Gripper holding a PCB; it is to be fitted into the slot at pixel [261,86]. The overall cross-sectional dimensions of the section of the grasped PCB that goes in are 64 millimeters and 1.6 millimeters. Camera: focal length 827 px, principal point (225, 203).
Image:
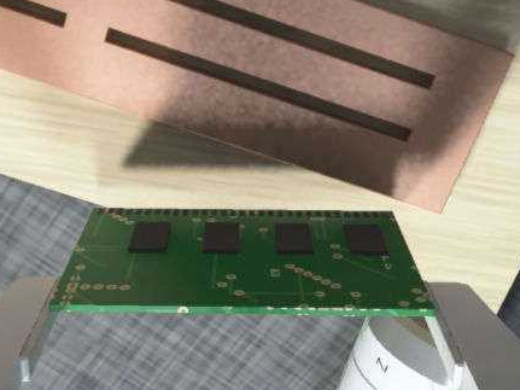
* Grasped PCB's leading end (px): (242, 212)
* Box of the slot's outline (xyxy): [105, 27, 411, 142]
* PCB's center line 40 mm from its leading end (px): (241, 300)
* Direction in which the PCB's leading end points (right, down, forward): [0.02, -0.37, 0.93]

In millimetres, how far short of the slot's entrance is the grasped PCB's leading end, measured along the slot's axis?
Unclear from nearly end-on: about 0 to 6 mm. A side view would settle it.
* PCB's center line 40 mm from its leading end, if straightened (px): (241, 301)
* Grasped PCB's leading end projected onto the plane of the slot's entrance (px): (242, 210)

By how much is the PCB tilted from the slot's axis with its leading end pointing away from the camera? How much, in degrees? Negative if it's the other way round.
0

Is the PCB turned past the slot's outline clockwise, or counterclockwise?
counterclockwise

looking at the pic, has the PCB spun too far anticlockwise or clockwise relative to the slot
anticlockwise

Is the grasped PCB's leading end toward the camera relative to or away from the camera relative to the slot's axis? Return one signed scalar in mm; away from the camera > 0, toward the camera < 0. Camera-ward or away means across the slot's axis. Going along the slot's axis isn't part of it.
27.1

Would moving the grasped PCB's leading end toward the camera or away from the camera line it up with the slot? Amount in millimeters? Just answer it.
Toward, 27.1 mm
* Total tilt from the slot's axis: 0°
